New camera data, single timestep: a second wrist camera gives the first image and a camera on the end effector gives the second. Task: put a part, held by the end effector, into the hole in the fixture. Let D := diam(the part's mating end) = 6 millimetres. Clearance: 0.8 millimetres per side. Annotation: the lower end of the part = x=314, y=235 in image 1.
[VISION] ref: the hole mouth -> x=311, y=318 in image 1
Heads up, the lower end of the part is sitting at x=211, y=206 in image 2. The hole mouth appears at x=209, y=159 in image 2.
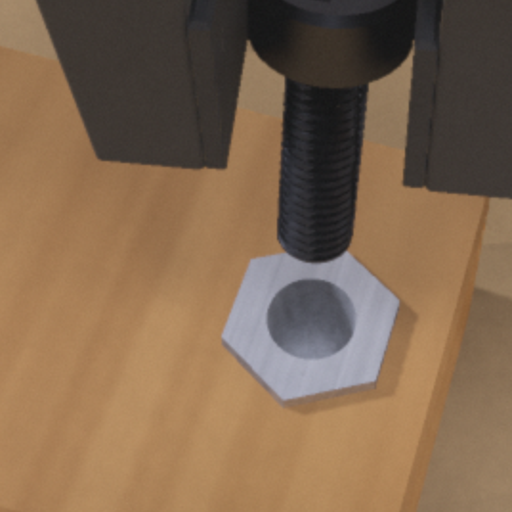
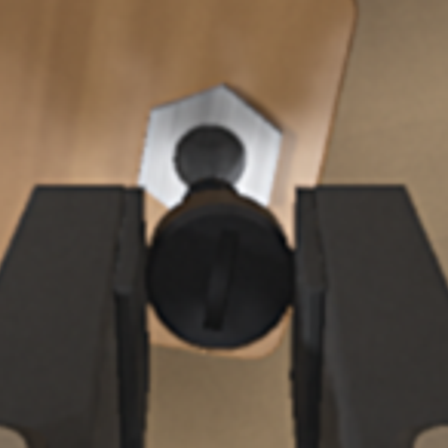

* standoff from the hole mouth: 13.2 mm
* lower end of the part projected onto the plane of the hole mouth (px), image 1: x=312, y=318
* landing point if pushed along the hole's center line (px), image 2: x=210, y=159
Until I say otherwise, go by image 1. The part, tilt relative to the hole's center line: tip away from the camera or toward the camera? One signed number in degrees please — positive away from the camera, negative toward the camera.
-9
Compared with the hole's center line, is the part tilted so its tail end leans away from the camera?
yes
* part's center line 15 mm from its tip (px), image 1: x=325, y=95
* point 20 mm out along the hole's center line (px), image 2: x=210, y=234
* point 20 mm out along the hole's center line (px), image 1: x=314, y=185
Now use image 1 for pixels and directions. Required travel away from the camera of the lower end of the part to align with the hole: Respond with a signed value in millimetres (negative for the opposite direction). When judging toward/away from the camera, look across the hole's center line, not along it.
0.0
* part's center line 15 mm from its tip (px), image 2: x=216, y=243
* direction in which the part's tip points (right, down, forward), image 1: [-0.06, 0.76, 0.65]
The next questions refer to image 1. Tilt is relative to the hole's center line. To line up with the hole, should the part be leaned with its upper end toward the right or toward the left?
Its upper end should be leaned toward the left.
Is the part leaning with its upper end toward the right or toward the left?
Its upper end is leaning toward the right.
